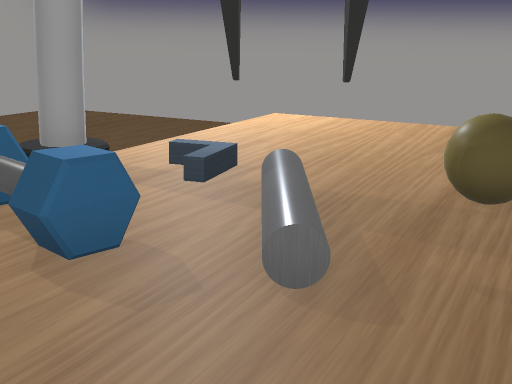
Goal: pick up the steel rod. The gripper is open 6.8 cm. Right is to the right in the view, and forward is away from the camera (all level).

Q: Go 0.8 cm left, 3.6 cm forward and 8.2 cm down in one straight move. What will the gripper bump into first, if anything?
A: Nothing
